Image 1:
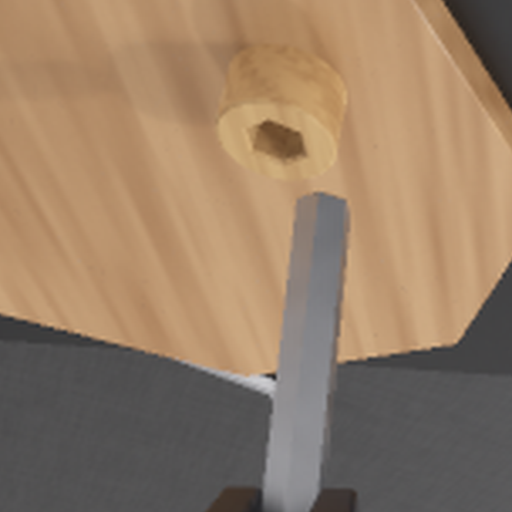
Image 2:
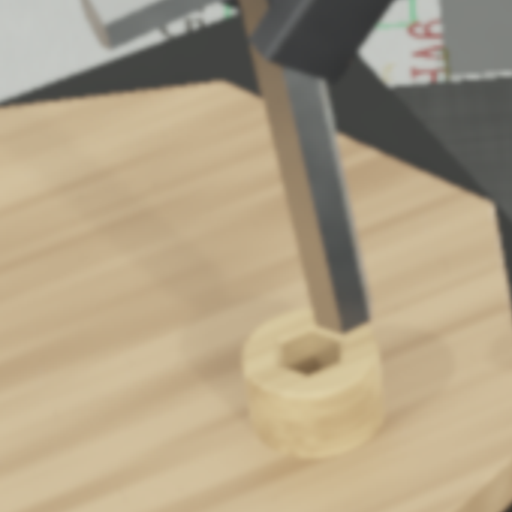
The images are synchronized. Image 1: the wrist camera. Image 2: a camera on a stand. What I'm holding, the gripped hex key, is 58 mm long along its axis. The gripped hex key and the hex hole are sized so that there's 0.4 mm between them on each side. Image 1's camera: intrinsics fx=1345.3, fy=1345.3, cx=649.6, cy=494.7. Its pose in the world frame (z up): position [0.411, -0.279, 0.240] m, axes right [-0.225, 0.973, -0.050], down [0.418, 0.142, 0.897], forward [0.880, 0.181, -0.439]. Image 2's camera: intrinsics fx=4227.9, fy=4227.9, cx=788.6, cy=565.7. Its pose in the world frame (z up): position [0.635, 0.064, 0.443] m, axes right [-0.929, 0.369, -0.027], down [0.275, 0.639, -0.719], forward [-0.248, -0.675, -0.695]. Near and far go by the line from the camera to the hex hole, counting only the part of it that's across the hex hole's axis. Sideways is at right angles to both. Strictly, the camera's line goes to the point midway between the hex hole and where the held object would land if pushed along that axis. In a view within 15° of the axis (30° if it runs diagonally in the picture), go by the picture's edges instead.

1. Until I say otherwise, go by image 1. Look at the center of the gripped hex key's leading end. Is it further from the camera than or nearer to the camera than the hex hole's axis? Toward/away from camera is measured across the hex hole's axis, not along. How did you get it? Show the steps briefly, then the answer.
Image 1: tip at (324, 204), hex hole at (275, 143)
Image 2: tip at (344, 315), hex hole at (309, 350)
Let g be the gap along the axis, d the offset away from image 1's camera, and s the offset to the right in image 1
s ≈ 7.4 mm
In image 1 it looks 5.7 mm out along the axis: 0.79 g + 0.62 d - 0.02 s = 5.7
In image 2 it looks 4.4 mm across the axis (right is positive): -1.0 d + 0.08 s = 4.4
Solving: g = 10.4 mm, d = -3.8 mm
Final answer: nearer
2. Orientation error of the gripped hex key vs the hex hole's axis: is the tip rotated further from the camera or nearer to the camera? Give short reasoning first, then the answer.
If it were straight, the gripped hex key would be seen about 54° from end-on
It's seen about 58° from end-on
Its rear end leans 58 - 54 = 4° further from the camera, so its tip points nearer to the camera
Final answer: nearer
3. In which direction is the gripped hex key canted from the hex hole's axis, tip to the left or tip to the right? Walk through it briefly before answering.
Tip at (324, 204)
30 mm back along its center line: (301, 420)
If it were straight, that would be at (284, 409)
The difference has a component of 19.6 px to the right
At about 8.75 px/mm, that's 19.6 / 8.75 = 2.2 mm
Its rear end leans asin(2.2 / 30) = 4° that way, so its tip points to the left
Final answer: left
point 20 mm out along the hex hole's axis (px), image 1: (248, 268)
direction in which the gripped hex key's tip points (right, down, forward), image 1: [0.00, -0.94, 0.35]
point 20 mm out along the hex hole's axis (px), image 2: (290, 215)
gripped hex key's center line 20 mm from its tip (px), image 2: (315, 187)
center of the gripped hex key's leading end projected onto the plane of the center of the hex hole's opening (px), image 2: (353, 385)
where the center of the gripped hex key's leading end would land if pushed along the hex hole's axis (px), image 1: (336, 140)
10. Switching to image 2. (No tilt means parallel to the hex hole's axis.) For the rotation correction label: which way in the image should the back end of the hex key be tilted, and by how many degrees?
Right, 4°
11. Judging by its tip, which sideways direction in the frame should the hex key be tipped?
Left
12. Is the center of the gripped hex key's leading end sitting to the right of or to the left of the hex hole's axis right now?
right
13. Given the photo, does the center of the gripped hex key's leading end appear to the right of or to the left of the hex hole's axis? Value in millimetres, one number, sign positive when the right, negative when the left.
4.5
